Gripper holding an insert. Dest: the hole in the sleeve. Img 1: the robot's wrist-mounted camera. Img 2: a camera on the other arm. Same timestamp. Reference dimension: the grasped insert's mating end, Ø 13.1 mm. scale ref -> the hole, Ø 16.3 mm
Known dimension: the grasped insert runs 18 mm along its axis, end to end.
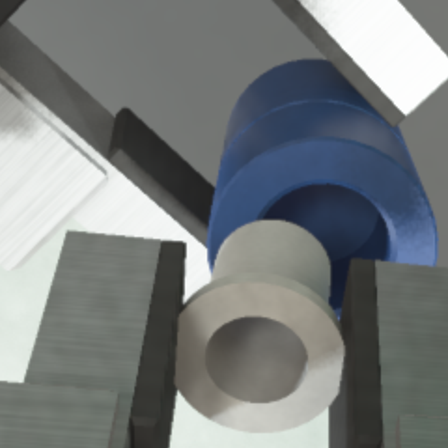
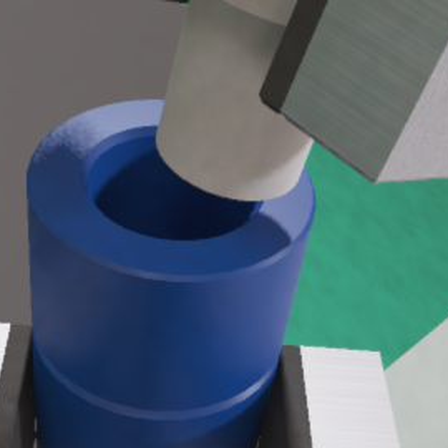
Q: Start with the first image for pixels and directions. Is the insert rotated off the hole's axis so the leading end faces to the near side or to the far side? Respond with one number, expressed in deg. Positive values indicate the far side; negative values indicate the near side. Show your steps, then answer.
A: If it were straight, the insert would be seen about 22° from end-on
It's seen about 29° from end-on
Its tail end leans 29 - 22 = 7° to the far side, so its leading end points to the near side
=> -7
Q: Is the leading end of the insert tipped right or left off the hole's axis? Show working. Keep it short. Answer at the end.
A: Leading end at (273, 272)
10 mm back along its center line: (264, 316)
If it were straight, that would be at (272, 307)
The difference has a component of 8.2 px left
At about 9.57 px/mm, that's 8.2 / 9.57 = 0.9 mm
Its tail end leans asin(0.9 / 10) = 5° that way, so its leading end points right
=> right
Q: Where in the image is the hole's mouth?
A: (323, 250)
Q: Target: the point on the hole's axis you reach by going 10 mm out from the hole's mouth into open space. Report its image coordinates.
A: (326, 282)
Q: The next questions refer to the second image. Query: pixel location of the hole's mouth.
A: (173, 179)
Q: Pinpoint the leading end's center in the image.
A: (228, 153)
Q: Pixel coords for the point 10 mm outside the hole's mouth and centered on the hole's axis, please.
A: (183, 85)
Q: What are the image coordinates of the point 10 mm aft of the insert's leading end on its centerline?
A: (261, 49)
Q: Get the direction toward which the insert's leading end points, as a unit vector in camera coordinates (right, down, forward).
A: [-0.24, 0.65, 0.72]
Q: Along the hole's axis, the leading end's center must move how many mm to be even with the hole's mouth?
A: 6.3 mm
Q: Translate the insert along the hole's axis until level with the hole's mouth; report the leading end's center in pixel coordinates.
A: (220, 209)
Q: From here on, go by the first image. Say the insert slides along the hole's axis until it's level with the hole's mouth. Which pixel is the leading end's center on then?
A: (273, 252)
